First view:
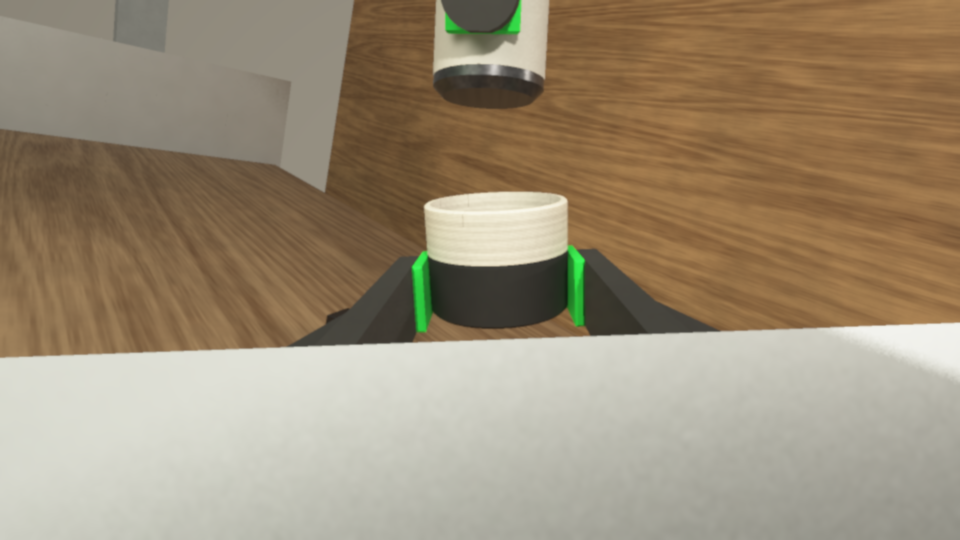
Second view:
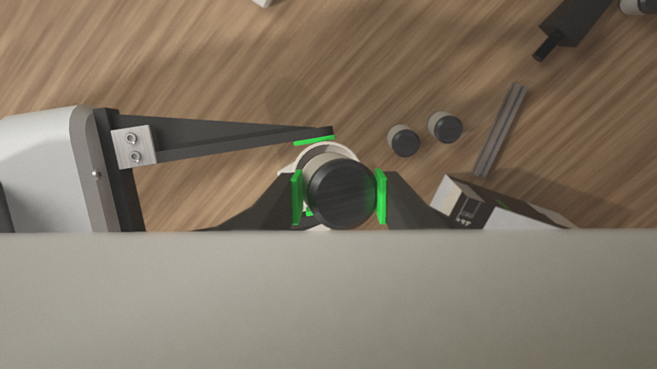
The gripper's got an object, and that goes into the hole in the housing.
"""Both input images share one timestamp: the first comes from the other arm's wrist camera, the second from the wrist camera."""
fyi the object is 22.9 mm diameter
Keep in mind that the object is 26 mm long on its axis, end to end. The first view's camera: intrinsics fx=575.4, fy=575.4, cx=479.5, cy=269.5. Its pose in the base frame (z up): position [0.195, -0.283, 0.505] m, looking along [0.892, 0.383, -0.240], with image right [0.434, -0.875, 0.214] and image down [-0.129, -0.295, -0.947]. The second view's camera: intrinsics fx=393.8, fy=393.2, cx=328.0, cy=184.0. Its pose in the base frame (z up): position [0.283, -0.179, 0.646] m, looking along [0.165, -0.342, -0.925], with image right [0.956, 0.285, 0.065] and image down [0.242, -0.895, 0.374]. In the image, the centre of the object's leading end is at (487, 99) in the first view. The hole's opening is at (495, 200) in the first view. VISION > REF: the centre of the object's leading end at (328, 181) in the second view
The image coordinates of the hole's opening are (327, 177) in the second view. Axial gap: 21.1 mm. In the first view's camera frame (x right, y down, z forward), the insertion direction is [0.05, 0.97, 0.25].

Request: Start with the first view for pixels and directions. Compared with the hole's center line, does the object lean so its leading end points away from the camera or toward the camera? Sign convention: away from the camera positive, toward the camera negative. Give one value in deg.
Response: -11
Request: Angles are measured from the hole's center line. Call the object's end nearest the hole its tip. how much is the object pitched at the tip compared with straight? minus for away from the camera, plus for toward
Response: +11°
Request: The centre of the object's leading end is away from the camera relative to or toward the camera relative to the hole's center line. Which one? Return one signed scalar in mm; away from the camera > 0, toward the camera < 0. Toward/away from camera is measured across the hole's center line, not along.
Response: 0
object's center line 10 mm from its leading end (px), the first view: (490, 49)
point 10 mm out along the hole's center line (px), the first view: (493, 153)
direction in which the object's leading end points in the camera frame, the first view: [-0.05, 1.00, 0.07]
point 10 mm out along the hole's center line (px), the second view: (327, 180)
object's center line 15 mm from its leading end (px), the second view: (337, 189)
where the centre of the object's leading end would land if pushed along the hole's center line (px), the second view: (327, 176)
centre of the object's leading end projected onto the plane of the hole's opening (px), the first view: (492, 200)
